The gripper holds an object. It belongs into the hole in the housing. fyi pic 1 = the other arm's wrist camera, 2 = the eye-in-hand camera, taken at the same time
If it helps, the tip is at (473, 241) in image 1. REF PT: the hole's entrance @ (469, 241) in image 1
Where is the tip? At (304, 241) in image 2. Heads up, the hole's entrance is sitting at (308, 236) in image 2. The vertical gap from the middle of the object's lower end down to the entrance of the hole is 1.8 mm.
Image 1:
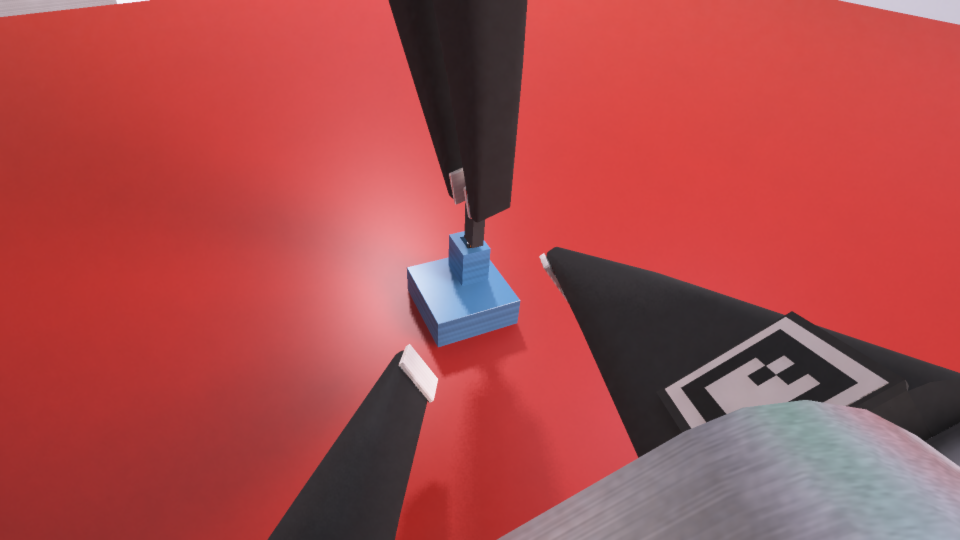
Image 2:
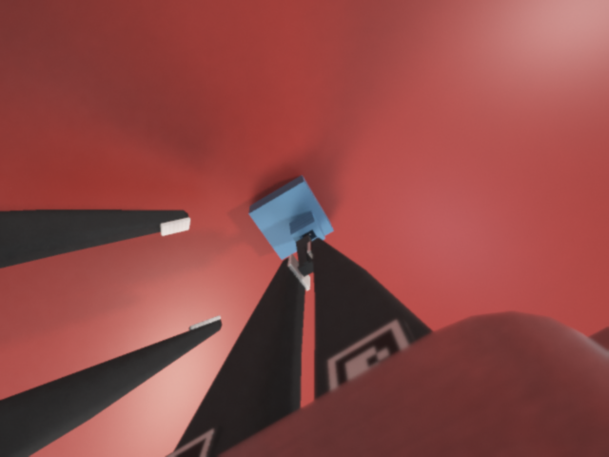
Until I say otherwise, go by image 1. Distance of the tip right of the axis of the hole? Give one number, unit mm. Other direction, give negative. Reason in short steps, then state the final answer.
Tip at (473, 241), hole at (469, 241)
Gap along the axis ≈ 1.8 mm
Pushed straight in, it lands at (473, 245)
Its miss has a component of 4.1 px right
Scale that way ≈ 2.43 px/mm
Offset = 4.1 / 2.43 = 1.7 mm
=> +1.7
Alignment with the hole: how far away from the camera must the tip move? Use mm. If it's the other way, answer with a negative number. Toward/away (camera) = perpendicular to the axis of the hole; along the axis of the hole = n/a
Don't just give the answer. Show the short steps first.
Image 1: tip at (473, 241), hole at (469, 241)
Image 2: tip at (304, 241), hole at (308, 236)
Let g be the gap along the axis, d the offset away from image 1's camera, and s the offset to the right in image 1
s ≈ 1.7 mm
In image 1 it looks -0.1 mm out along the axis: 0.8 g + 0.6 d = -0.1
In image 2 it looks -2.8 mm across the axis (right is positive): 0.99 d - 0.15 s = -2.8
Solving: g = 1.8 mm, d = -2.6 mm
=> +2.6
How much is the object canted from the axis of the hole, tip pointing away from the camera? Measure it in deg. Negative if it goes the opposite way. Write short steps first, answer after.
Tip at (473, 241)
10 mm back along its center line: (474, 221)
If it were straight, that would be at (474, 221)
The difference has a component of 0.1 px towards the camera
At about 1.43 px/mm, that's 0.1 / 1.43 = 0.1 mm
Its back end leans asin(0.1 / 10) = 1° that way, so its tip points away from the camera
=> +1
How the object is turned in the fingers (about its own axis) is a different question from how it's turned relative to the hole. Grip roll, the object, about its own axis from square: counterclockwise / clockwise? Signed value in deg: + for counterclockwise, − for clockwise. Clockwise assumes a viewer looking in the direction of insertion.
-6
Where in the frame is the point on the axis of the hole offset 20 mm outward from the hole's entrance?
(471, 200)
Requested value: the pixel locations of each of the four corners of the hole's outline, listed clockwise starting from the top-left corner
(459, 237), (471, 234), (479, 245), (467, 248)
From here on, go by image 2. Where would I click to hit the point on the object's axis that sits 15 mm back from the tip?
(306, 254)
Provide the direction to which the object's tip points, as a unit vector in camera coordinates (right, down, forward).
[-0.09, -0.41, 0.91]
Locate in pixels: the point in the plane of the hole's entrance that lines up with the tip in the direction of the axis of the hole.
(303, 240)
